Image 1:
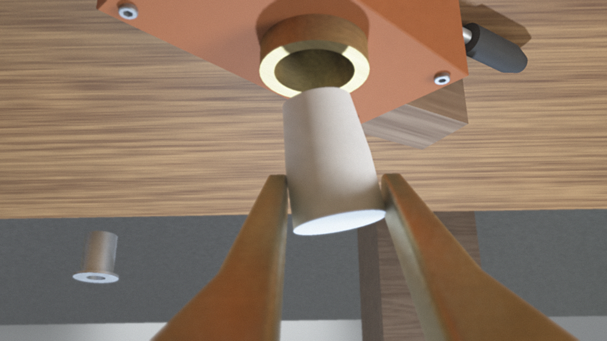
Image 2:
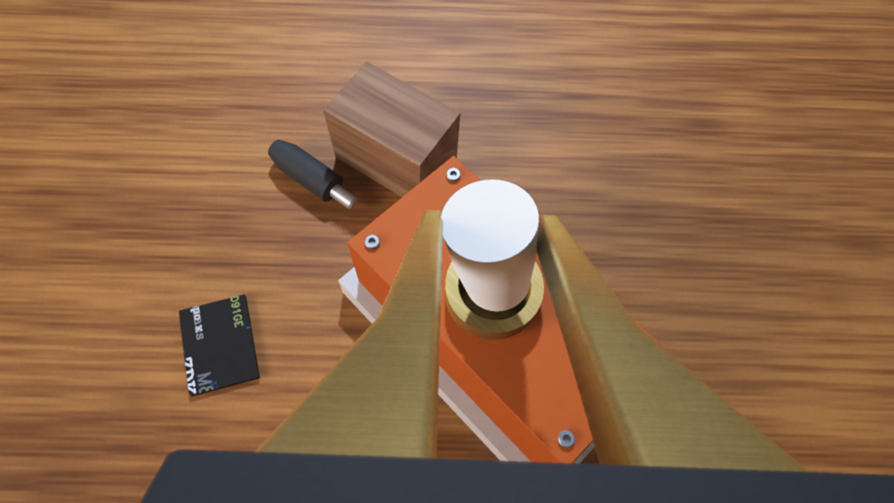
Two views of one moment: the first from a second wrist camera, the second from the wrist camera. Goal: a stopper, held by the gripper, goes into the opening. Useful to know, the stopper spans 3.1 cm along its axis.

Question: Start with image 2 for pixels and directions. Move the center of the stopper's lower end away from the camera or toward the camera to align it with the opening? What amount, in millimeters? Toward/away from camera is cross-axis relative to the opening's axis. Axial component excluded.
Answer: away, 3.1 mm
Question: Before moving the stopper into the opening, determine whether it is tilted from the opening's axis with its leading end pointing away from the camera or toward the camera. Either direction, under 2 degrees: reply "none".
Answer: toward
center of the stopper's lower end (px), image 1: [316, 102]
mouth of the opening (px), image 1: [314, 72]
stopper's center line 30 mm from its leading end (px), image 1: [339, 220]
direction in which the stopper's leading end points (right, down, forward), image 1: [-0.18, -0.95, 0.27]
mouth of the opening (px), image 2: [494, 284]
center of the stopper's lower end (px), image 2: [497, 282]
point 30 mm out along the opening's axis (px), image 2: [507, 242]
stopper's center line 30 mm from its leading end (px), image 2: [489, 220]
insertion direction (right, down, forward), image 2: [-0.03, 0.39, 0.92]
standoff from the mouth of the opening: 10.6 mm
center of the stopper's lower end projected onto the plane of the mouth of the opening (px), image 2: [493, 295]
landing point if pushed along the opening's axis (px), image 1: [315, 65]
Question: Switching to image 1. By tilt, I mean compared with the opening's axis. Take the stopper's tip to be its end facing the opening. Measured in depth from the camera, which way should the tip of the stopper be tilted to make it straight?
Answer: Away from the camera
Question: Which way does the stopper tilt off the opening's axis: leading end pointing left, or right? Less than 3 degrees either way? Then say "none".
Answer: left
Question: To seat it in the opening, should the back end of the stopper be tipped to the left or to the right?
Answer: left
